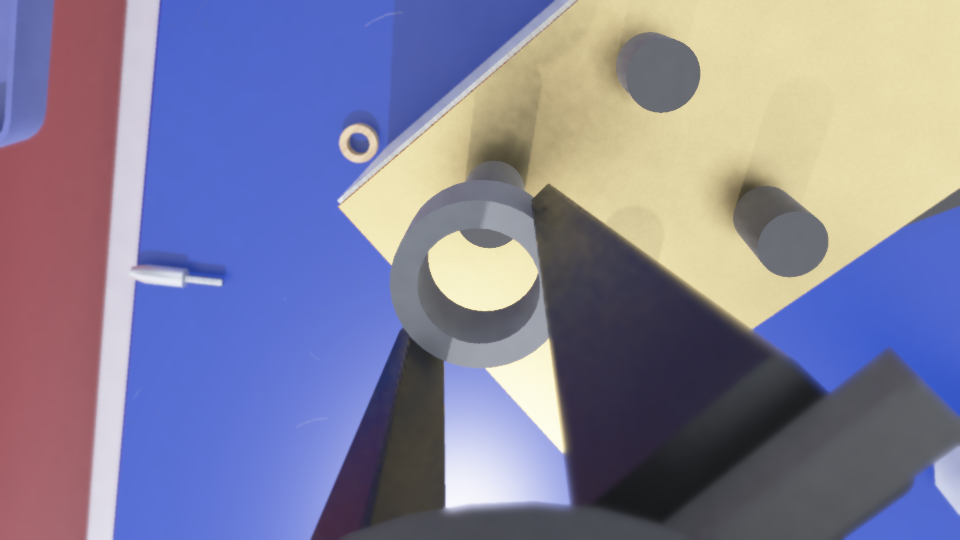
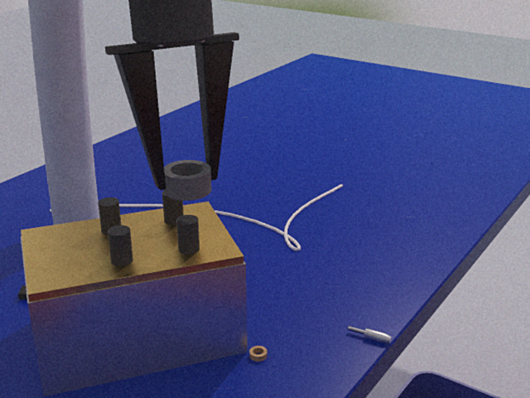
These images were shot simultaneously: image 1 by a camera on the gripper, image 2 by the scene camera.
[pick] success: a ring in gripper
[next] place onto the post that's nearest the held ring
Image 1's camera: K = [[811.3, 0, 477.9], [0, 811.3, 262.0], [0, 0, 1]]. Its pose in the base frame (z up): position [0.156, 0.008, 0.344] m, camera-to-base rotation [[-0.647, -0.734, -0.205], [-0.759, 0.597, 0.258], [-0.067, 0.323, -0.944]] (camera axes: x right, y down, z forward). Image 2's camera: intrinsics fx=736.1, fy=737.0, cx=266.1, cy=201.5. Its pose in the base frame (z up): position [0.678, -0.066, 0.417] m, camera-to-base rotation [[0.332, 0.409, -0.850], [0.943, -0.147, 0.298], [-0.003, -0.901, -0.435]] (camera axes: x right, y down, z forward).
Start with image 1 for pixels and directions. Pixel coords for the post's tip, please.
(489, 216)

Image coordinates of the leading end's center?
(483, 259)

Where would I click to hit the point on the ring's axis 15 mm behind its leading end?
(479, 279)

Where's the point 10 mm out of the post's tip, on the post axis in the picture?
(487, 226)

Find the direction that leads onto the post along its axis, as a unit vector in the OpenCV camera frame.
[0.07, -0.32, 0.94]

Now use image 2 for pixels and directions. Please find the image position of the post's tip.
(187, 219)

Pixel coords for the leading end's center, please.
(187, 190)

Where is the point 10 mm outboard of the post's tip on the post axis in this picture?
(186, 209)

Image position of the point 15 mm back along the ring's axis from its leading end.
(186, 174)

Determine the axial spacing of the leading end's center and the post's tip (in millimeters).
25.8

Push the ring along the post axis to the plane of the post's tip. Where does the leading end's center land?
(189, 217)

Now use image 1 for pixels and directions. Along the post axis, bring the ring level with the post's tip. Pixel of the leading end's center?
(489, 229)

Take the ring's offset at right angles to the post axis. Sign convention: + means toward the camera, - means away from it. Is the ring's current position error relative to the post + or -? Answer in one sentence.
The error is -.

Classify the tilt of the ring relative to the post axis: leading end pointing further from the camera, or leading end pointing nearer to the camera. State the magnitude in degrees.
0°

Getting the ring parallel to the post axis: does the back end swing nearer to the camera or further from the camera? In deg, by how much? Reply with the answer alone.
0°
